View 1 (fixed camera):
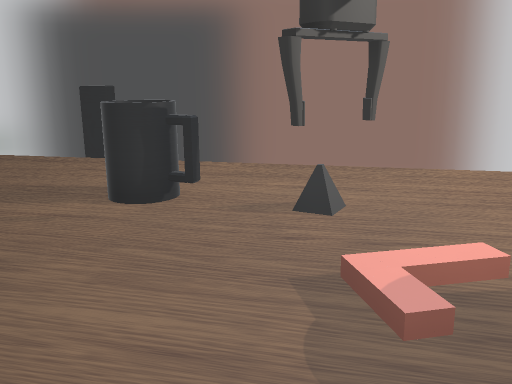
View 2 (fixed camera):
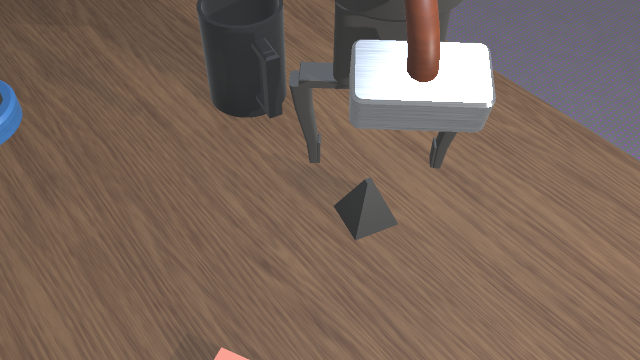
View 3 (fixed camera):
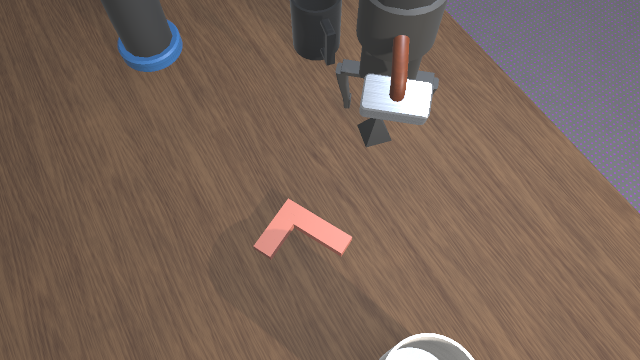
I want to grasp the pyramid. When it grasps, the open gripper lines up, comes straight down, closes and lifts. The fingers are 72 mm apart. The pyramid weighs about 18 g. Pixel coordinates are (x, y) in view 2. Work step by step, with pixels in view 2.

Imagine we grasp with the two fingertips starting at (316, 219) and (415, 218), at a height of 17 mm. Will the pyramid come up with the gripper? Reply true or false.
Way in: clear.
The fingers overlap it by 3 mm from their tips.
They meet a corner or a slope.
That's too steep for friction to hold.
Answer: false
